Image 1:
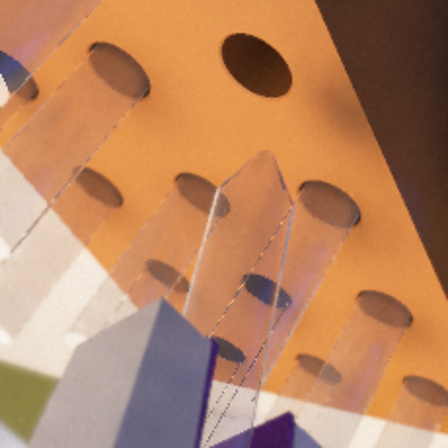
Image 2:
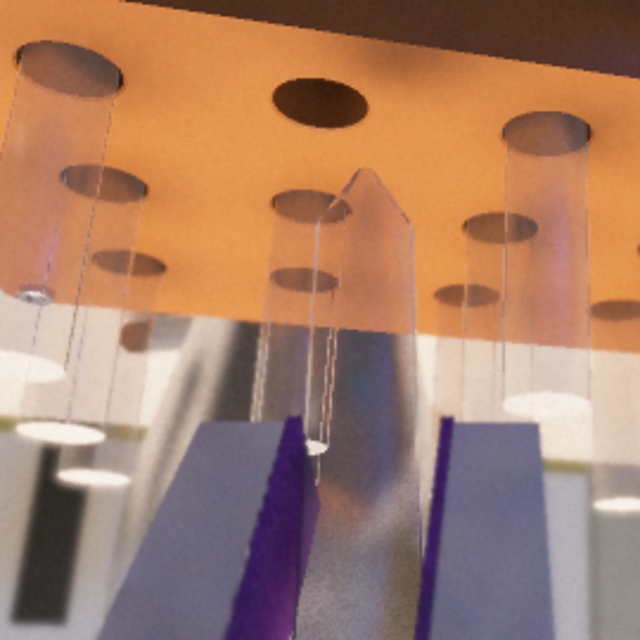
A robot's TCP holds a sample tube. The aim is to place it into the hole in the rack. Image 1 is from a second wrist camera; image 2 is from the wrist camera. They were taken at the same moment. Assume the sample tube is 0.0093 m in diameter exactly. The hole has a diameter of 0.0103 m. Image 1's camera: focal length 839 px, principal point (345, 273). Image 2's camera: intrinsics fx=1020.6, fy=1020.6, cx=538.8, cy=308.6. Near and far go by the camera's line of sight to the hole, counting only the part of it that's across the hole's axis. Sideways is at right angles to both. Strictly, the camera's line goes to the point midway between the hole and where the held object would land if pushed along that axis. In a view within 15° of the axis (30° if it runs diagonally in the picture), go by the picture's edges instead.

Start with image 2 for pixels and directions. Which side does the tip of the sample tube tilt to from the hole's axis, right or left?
left

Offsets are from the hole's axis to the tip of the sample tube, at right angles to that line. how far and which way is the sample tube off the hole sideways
5 mm right

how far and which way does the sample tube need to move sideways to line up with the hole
5 mm left

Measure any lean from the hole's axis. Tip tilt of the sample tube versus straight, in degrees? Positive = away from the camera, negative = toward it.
+20°

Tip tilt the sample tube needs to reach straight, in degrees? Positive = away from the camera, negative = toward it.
-20°

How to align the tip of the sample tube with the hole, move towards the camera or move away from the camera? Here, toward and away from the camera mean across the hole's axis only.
away

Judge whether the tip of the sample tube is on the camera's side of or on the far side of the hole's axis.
camera's side
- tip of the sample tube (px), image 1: (265, 156)
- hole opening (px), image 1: (255, 68)
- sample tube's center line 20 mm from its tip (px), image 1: (236, 282)
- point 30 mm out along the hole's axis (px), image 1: (126, 241)
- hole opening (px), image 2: (320, 106)
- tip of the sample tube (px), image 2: (366, 176)
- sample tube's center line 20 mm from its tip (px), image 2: (363, 327)
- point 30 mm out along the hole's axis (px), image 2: (296, 369)
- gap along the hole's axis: 11 mm
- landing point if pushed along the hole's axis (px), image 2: (372, 85)
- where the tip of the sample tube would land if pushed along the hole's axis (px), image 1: (304, 99)

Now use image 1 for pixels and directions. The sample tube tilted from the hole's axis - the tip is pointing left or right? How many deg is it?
13 degrees left

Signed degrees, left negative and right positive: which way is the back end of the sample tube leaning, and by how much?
+13°

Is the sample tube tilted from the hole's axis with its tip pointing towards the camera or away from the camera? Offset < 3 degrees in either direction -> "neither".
away
